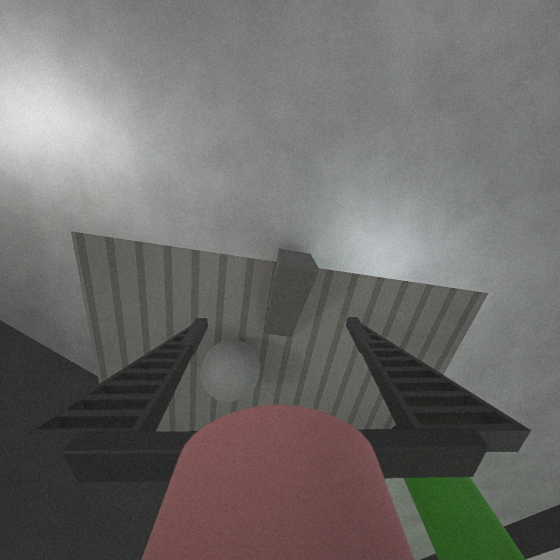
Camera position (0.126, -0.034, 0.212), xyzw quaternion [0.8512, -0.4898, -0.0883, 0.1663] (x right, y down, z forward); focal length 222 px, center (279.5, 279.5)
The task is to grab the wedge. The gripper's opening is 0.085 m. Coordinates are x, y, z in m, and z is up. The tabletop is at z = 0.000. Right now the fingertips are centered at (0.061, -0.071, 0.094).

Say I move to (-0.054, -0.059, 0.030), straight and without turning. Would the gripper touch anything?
Yes

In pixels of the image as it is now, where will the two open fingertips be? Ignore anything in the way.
(169, 366) and (251, 365)

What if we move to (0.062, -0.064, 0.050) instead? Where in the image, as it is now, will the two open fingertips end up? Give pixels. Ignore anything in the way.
(216, 286) and (323, 286)

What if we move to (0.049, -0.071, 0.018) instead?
(225, 288) and (315, 288)

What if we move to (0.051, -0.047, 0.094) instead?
(164, 318) and (304, 317)

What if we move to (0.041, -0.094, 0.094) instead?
(227, 359) and (355, 358)
